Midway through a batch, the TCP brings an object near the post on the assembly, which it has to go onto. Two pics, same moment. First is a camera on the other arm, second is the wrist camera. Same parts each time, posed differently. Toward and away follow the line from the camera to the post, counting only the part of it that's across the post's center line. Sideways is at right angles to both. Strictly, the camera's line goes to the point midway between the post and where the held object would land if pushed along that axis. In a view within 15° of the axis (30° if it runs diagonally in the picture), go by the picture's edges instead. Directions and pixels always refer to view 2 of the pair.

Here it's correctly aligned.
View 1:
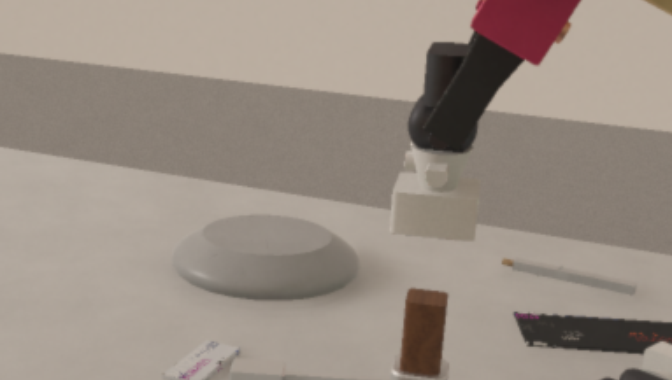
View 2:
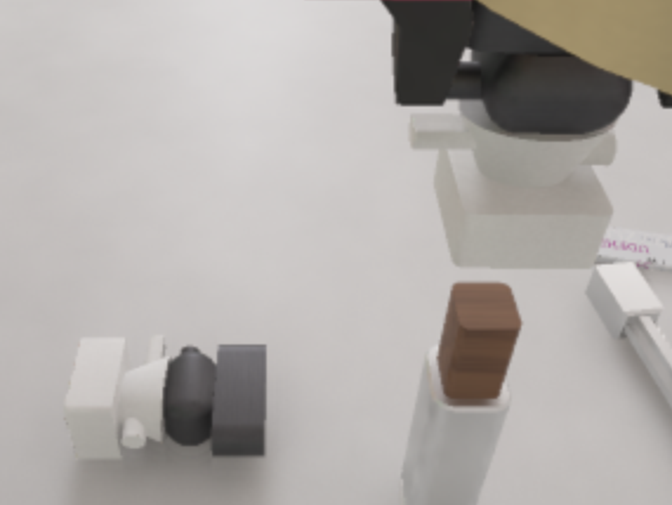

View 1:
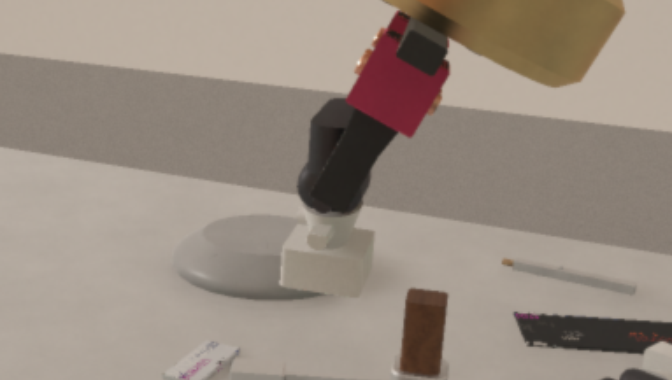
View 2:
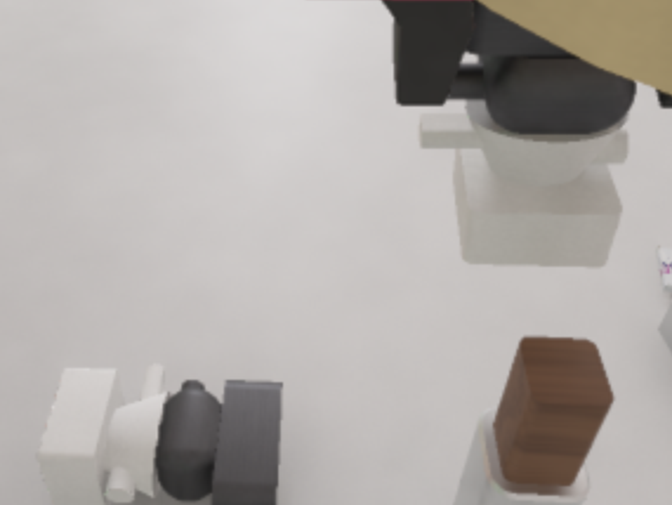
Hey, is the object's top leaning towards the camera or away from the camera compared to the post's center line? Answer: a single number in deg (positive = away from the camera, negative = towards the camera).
-3
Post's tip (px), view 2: [565, 369]

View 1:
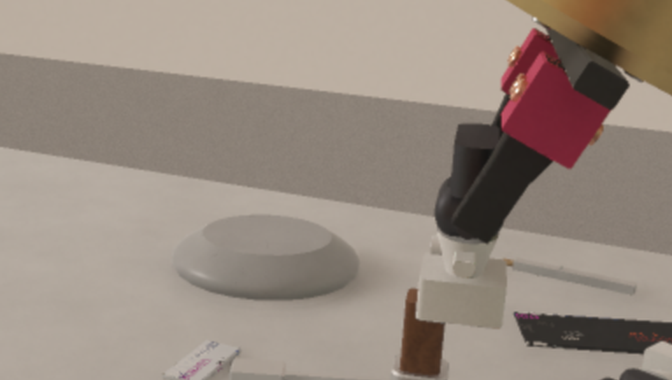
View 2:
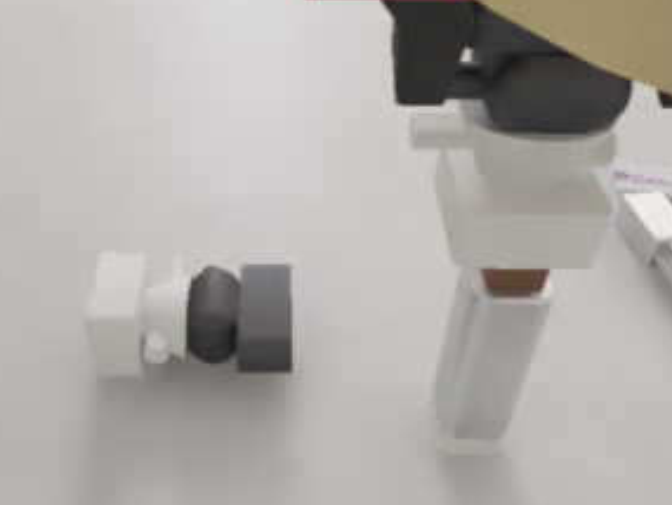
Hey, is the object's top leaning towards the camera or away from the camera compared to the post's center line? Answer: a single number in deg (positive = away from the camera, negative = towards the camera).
0
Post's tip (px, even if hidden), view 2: [533, 187]
